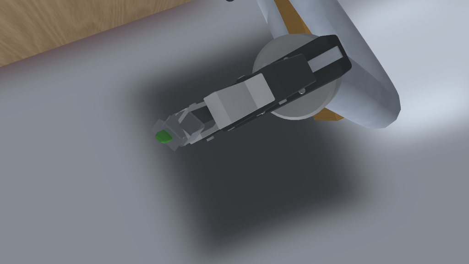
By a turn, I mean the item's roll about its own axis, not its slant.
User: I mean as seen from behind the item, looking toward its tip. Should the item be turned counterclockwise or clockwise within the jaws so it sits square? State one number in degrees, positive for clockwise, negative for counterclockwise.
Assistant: -23

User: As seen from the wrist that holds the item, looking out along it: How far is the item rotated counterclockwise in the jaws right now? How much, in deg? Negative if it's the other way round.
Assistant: -23

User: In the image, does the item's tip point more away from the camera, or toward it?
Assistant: toward

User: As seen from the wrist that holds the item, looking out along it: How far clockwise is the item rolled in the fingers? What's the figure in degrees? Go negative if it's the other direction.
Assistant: 23

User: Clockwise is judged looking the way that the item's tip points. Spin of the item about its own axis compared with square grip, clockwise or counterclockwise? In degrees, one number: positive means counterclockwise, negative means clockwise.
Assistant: -23
